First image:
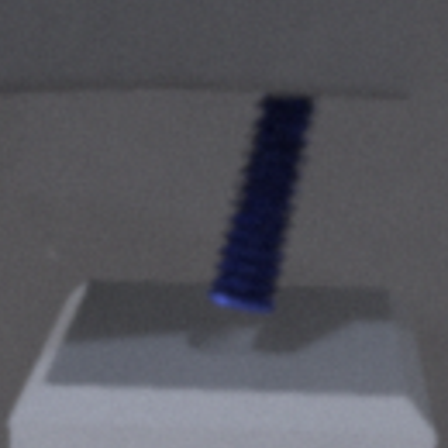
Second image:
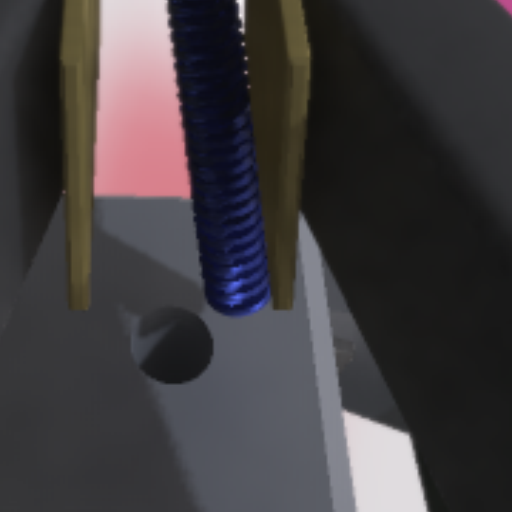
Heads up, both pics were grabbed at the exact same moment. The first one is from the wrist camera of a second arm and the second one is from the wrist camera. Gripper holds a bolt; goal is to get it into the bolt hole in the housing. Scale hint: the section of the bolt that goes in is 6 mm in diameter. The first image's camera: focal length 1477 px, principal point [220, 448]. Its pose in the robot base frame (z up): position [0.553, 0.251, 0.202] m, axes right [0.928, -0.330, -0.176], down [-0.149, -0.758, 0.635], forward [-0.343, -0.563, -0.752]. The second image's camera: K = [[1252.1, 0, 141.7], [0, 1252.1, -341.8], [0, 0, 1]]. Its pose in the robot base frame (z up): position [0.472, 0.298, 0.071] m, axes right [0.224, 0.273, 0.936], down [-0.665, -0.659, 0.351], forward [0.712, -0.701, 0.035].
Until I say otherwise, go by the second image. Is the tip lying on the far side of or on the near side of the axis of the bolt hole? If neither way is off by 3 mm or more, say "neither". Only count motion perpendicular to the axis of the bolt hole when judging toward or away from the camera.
neither
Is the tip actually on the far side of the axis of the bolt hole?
Yes
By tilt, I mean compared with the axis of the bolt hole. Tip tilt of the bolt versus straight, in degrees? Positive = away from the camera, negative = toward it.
-11°
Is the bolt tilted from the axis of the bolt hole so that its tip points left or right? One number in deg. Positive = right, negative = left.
11
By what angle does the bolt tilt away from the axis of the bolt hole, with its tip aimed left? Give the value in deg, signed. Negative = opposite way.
-11
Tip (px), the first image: [240, 304]
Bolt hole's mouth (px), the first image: [227, 341]
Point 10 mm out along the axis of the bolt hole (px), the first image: [229, 229]
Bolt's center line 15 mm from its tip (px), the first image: [283, 123]
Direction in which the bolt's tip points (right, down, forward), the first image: [-0.23, 0.94, 0.24]
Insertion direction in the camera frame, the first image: [-0.02, 0.92, 0.39]
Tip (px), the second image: [238, 293]
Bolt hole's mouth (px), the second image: [172, 344]
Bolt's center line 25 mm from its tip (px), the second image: [206, 32]
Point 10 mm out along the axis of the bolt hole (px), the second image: [178, 265]
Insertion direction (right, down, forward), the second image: [-0.04, 0.89, 0.45]
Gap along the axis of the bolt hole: 5.1 mm
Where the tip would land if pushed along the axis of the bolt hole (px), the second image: [234, 332]
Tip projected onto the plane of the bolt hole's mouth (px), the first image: [239, 362]
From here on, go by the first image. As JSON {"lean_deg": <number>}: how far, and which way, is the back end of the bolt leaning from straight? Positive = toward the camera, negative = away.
{"lean_deg": -9}
